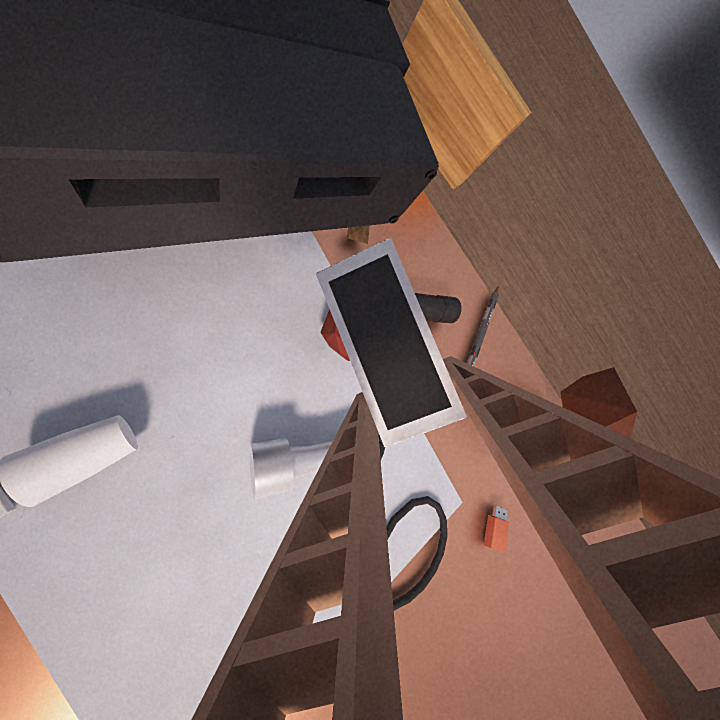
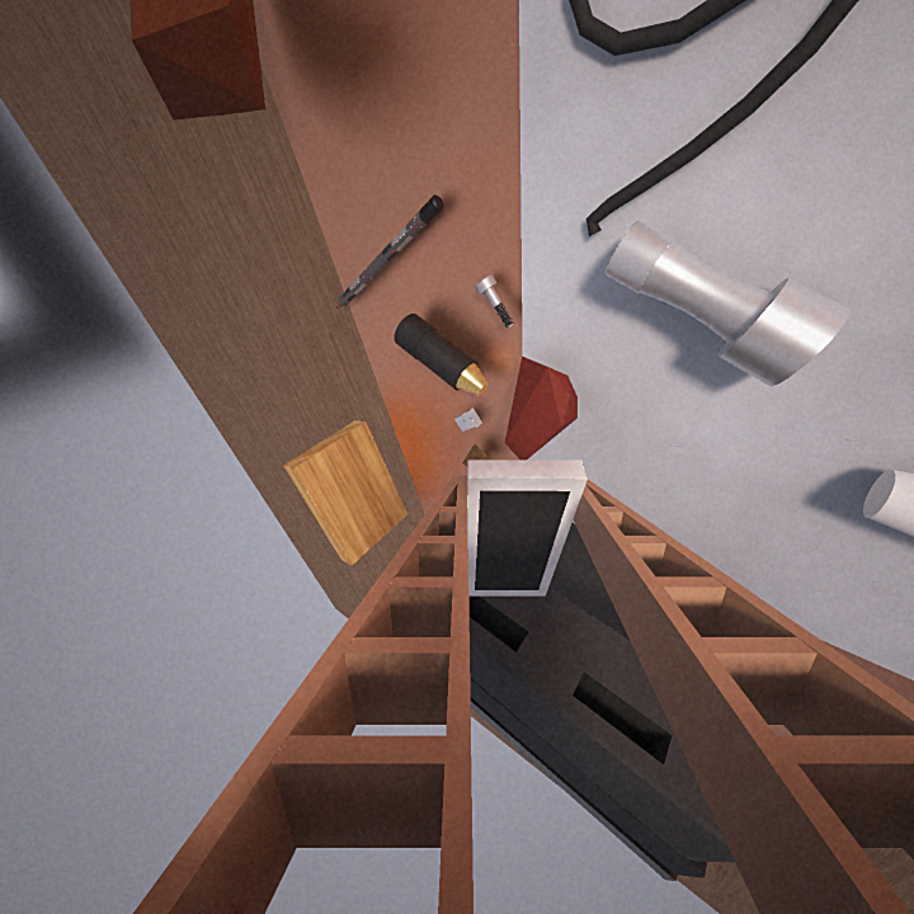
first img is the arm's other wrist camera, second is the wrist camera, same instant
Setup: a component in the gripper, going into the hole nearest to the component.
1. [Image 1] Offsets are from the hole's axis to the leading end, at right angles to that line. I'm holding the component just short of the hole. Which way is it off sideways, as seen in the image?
Left.
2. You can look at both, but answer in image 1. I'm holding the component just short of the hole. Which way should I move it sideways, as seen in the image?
Right.
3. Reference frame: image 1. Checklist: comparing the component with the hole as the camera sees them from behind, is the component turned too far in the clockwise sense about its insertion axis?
No
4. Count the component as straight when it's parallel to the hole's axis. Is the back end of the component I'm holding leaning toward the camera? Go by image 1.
Yes.
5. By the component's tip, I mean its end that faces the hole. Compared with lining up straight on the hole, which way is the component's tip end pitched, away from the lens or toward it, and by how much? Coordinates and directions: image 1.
Away from the lens, 2°
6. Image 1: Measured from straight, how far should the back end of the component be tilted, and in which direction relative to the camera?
2°, away from the camera
